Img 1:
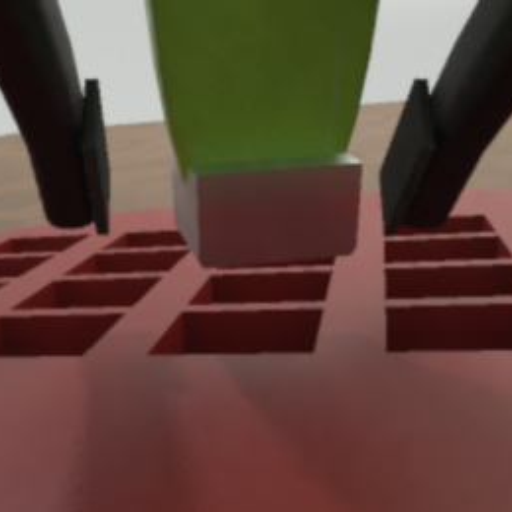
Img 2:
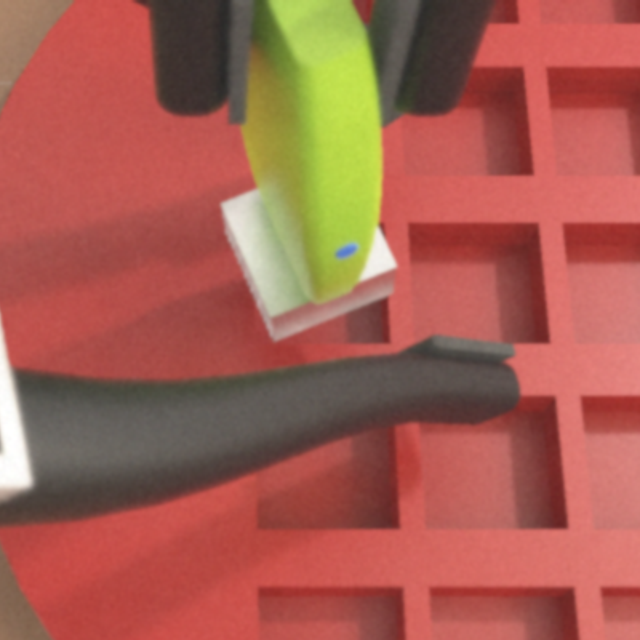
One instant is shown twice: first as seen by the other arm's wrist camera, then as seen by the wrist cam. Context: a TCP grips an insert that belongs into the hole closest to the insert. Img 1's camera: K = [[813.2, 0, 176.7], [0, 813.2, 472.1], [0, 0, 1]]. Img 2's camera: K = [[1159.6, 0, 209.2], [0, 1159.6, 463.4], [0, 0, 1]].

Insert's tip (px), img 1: [259, 241]
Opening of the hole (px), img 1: [240, 330]
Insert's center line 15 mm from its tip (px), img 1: [260, 119]
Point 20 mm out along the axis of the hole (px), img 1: [233, 184]
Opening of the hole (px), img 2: [320, 282]
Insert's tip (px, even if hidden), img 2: [308, 265]
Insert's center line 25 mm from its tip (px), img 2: [305, 189]
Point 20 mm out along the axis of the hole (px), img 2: [332, 221]
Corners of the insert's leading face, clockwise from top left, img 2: [230, 237], [340, 193], [388, 294], [275, 339]
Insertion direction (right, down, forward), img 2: [0.00, 0.31, 0.95]
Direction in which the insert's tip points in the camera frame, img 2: [0.10, 0.25, 0.96]
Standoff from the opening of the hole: 12.9 mm
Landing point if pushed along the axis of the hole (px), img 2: [302, 301]
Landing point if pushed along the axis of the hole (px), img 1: [262, 336]

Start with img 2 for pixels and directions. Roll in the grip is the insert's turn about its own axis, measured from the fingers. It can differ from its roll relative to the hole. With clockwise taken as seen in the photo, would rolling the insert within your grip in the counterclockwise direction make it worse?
Yes

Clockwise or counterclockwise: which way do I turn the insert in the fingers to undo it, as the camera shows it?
clockwise

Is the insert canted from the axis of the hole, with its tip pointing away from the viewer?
Yes

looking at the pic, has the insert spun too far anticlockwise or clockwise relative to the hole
anticlockwise

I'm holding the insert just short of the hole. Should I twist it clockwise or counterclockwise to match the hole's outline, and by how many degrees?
Clockwise, 21.2 degrees.

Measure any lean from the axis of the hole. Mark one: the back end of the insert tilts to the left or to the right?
left

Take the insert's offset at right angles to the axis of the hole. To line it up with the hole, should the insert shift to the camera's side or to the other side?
the other side

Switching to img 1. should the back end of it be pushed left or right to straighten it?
left

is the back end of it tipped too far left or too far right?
right
